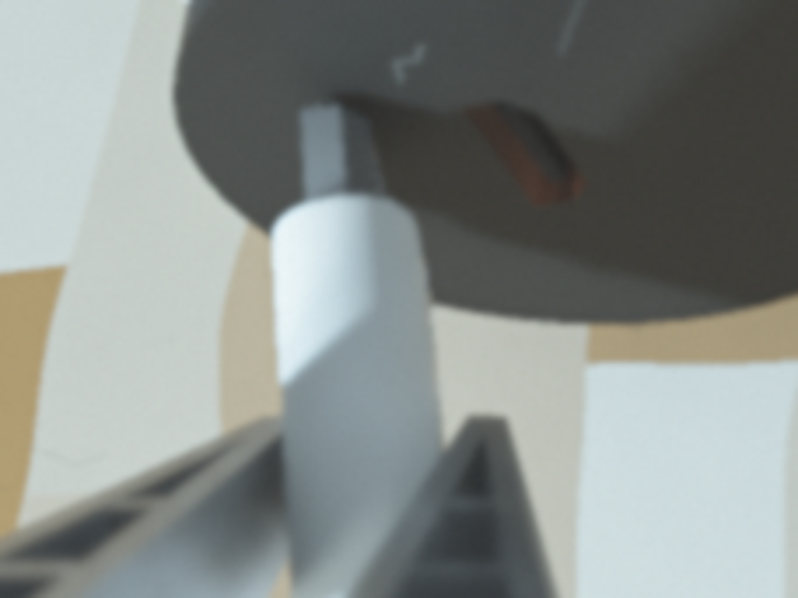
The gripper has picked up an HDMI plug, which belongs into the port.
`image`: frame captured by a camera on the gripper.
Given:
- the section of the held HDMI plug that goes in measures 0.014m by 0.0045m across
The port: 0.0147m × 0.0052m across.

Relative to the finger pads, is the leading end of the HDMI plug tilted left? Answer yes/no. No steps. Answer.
Yes

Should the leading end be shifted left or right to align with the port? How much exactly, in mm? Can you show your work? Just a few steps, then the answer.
Leading end at (346, 160), port at (531, 154)
Gap along the axis ≈ 2.1 mm
Pushed straight in, it lands at (350, 136)
Its miss has a component of 182.6 px left
Scale that way ≈ 13.51 px/mm
Offset = 182.6 / 13.51 = 13.5 mm
Final answer: Right, 13.5 mm

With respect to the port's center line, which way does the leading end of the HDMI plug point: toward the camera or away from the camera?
Away

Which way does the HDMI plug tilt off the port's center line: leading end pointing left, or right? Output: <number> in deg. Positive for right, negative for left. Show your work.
Leading end at (346, 160)
30 mm back along its center line: (373, 534)
If it were straight, that would be at (294, 548)
The difference has a component of 78.7 px right
At about 15.44 px/mm, that's 78.7 / 15.44 = 5.1 mm
Its back end leans asin(5.1 / 30) = 10° that way, so its leading end points left
Final answer: -10

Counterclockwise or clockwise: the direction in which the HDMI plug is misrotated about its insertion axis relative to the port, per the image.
clockwise

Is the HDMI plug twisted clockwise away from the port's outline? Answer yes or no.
Yes
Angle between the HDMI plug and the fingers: 50 degrees
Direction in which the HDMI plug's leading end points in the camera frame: [-0.15, -0.82, 0.55]
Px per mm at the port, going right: 13.4
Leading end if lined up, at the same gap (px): (529, 178)
